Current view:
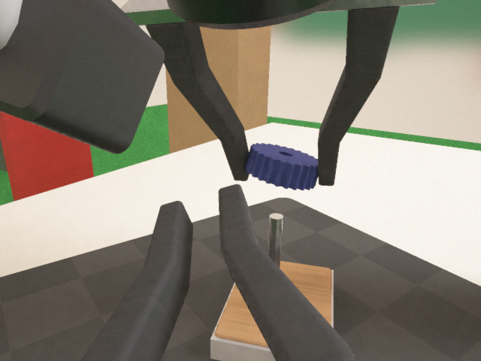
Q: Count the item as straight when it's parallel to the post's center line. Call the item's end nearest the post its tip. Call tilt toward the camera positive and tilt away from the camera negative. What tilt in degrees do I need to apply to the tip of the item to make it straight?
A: -3°
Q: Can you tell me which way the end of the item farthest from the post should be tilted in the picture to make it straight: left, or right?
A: Left
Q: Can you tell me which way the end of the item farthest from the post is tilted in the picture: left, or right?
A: Right
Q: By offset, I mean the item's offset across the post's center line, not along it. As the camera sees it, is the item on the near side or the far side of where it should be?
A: the far side
